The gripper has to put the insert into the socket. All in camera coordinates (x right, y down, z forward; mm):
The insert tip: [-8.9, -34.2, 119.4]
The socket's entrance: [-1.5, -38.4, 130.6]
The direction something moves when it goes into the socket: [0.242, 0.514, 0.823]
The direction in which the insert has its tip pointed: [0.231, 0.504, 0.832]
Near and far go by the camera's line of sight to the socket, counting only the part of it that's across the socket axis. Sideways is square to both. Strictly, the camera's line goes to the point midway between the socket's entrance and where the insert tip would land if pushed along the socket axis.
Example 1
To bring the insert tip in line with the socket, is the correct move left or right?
right
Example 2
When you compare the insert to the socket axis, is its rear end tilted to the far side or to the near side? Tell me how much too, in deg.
1° to the near side
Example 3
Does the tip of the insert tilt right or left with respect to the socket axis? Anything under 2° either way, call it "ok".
ok
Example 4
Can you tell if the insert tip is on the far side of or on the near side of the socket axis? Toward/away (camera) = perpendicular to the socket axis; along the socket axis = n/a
near side
